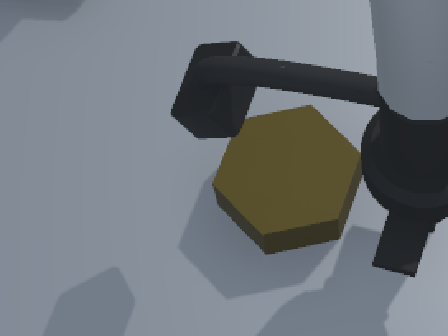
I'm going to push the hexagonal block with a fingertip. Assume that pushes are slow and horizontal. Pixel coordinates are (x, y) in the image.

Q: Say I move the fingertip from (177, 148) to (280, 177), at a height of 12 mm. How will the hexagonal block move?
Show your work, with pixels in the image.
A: In the image, it goes mostly right.
The center of mass is at (288, 179).
The push's line passes through the center of mass.
Pushing right, through the center of mass, slides it with almost no turn.
Answer: It slides along with almost no turn.
